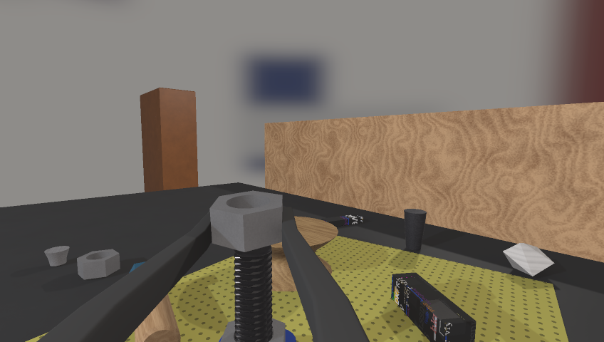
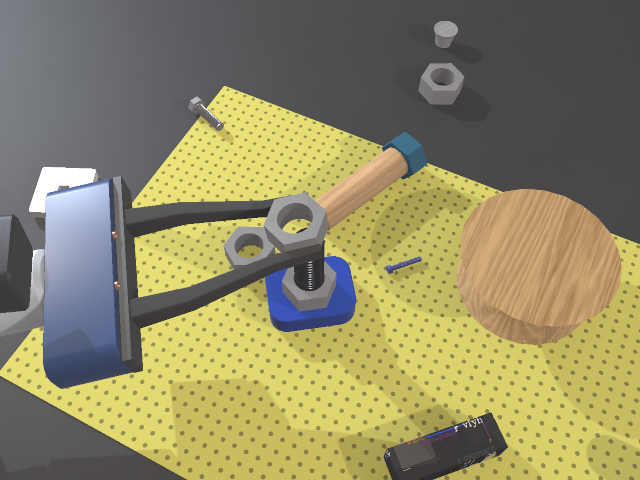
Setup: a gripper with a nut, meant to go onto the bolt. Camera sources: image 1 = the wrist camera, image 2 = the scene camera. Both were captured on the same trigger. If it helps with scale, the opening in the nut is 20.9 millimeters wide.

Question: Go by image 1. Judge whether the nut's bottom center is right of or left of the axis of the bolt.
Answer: left
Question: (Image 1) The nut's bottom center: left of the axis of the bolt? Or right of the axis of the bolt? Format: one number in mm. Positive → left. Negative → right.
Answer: +1.4
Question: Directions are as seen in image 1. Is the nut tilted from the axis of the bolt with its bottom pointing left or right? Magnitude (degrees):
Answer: 2° right
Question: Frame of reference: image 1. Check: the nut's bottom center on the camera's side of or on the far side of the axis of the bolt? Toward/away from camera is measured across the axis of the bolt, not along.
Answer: camera's side
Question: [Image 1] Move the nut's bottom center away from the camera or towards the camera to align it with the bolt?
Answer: away
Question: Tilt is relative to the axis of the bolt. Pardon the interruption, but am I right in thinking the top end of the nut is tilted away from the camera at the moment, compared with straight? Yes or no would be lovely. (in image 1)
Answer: No
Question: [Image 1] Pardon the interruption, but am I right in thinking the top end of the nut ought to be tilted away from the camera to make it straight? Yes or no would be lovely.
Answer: Yes
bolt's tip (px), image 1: (253, 247)
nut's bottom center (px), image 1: (250, 234)
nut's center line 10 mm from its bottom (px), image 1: (249, 215)
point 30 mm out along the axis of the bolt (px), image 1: (252, 189)
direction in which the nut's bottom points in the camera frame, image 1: [0.01, 0.98, 0.21]
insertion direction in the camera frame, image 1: [-0.01, 0.99, 0.10]
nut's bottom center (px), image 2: (298, 233)
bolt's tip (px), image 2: (308, 240)
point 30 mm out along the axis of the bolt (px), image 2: (307, 212)
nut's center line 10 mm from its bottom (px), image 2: (296, 224)
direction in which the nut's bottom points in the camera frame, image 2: [0.11, 0.51, 0.85]
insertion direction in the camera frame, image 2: [0.00, 0.52, 0.86]
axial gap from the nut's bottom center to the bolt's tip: 8.6 mm
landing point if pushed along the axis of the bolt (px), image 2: (298, 241)
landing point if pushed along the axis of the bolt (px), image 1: (250, 251)
